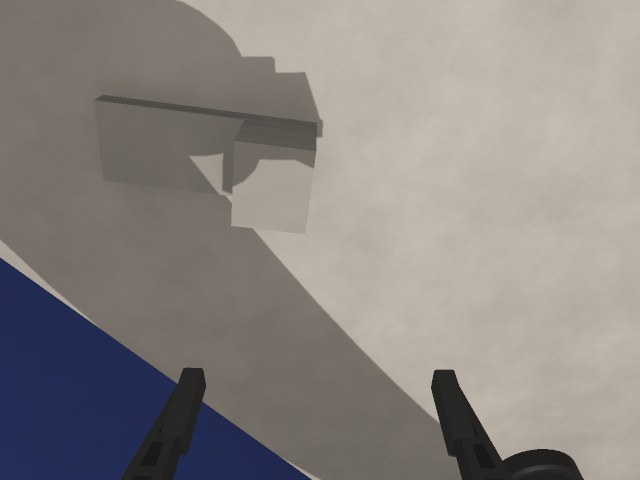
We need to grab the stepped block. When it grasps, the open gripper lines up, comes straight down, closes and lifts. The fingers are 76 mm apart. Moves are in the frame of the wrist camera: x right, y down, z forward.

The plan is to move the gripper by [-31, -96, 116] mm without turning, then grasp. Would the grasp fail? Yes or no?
No

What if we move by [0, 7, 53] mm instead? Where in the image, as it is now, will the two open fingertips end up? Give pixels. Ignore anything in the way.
[234, 356] and [403, 357]

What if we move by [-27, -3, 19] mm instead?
[146, 353] and [348, 354]

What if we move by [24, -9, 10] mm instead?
[280, 343] and [493, 344]

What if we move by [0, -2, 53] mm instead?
[234, 336] and [403, 337]

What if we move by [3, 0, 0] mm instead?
[214, 377] and [441, 378]

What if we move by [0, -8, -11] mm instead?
[196, 360] and [440, 362]

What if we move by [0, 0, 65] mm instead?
[239, 336] and [398, 337]

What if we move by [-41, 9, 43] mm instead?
[135, 367] and [312, 369]
